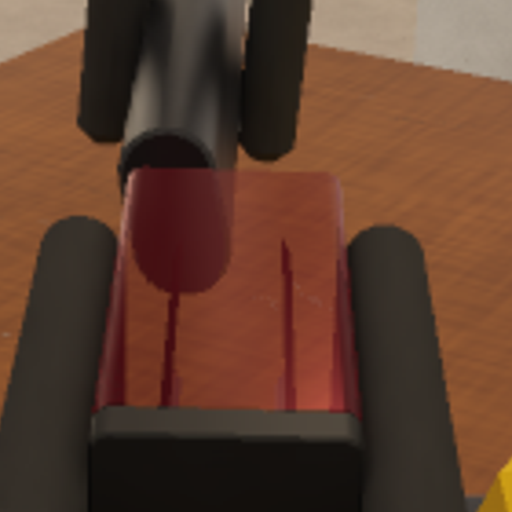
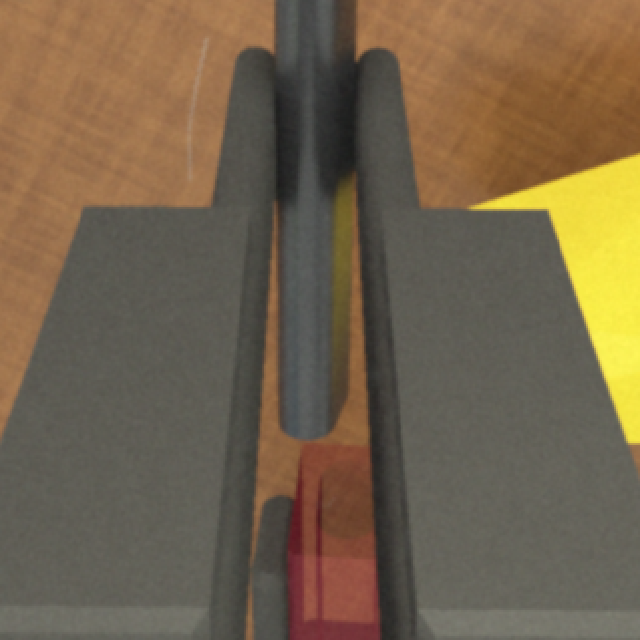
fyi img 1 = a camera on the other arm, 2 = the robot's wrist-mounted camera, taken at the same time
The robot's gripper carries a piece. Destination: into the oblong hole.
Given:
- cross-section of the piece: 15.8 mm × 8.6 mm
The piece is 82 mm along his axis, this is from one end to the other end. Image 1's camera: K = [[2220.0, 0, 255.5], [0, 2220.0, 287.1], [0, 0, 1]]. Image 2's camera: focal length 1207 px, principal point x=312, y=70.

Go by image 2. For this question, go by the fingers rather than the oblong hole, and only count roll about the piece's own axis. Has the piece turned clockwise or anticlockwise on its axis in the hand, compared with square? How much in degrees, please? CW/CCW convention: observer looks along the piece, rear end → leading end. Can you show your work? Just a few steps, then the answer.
Across its leading end, its midline runs from x=290, y=403 to x=338, y=412
Square in the fingers, that would run from x=288, y=407 to x=339, y=408
So it's rolled about 16° clockwise
Final answer: 16 degrees clockwise

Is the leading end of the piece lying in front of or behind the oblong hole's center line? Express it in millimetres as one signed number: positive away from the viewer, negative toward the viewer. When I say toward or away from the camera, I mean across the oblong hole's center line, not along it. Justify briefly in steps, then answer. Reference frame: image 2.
Image 2: leading end at x=314, y=407, oblong hole at x=347, y=498
Image 1: leading end at x=174, y=214, oblong hole at x=230, y=309
Let g be the gap along the axis, d the offset away from image 2's camera, and s the offset to the right in image 2
s ≈ -5.1 mm
In image 2 it looks 12.6 mm out along the axis: 0.72 g + 0.69 d + 0.01 s = 12.6
In image 1 it looks 8.1 mm out along the axis: 0.42 g - 0.91 d - 0.07 s = 8.1
Solving: g = 17.8 mm, d = -0.3 mm
Final answer: -0.3

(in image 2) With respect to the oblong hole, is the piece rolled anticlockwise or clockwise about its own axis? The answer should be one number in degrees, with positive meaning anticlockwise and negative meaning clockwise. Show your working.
Across its leading end, its midline runs from x=290, y=403 to x=338, y=412
Matched to the oblong hole, that would run from x=289, y=406 to x=339, y=409
So it's rolled about 12° clockwise
Final answer: -12

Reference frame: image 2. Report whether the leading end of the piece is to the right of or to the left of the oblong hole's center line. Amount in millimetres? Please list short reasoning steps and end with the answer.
Leading end at x=314, y=407, oblong hole at x=347, y=498
Gap along the axis ≈ 17.9 mm
Pushed straight in, it lands at x=315, y=499
Its miss has a component of 32.9 px to the left
Scale that way ≈ 6.43 px/mm
Offset = 32.9 / 6.43 = 5.1 mm
Final answer: 5.1 mm left

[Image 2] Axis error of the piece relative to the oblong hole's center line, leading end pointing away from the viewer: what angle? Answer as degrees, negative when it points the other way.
-1

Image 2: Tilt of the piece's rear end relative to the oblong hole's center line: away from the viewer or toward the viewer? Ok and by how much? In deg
1 degree away
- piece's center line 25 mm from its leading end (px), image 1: x=186, y=119
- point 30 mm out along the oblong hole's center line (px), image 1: x=234, y=172
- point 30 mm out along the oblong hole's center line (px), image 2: x=348, y=340
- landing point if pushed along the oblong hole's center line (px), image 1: x=166, y=300

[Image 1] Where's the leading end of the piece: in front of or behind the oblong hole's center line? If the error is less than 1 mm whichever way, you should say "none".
none

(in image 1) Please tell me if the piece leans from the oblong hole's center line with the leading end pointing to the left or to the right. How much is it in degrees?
1 degree left
